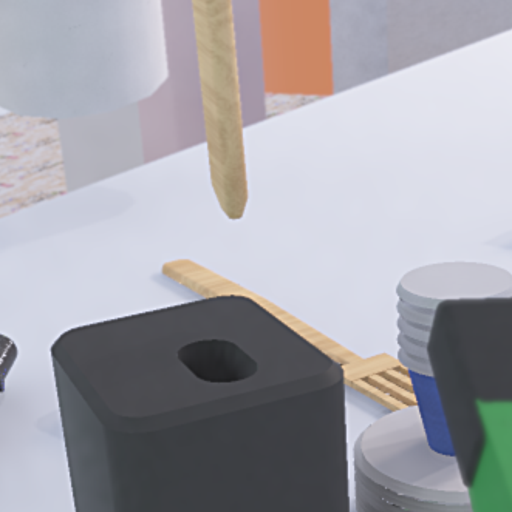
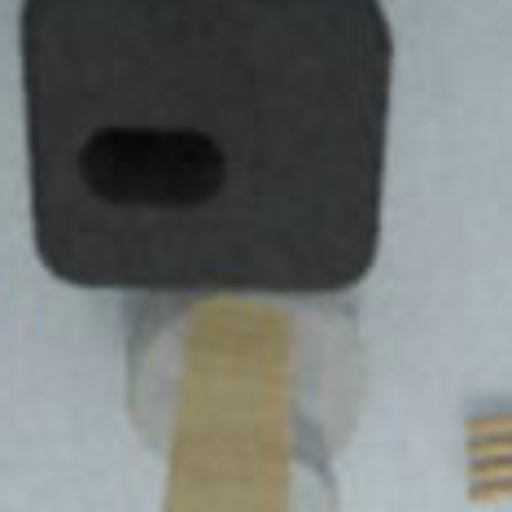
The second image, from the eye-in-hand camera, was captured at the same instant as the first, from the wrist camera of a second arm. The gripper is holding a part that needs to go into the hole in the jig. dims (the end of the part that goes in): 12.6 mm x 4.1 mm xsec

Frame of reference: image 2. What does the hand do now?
Tilt the part's rear end 5° right and 3° away from the camera, pivoting on its leading end. Twist it 7° counterclockwise, as seen from its rear end. Move the part 10 mm left and 10 mm toward the camera. Then slide it straight in.
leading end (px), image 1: [231, 211]
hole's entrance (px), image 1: [216, 360]
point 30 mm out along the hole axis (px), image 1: [201, 188]
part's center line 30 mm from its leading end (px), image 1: [214, 36]
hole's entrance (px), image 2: [153, 167]
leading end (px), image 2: [242, 308]
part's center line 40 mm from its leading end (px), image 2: [230, 468]
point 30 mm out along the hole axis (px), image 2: [155, 269]
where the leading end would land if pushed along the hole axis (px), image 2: [233, 233]
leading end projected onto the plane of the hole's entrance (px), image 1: [241, 329]
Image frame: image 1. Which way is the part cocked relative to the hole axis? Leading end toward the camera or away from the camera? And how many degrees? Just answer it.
away, 5°
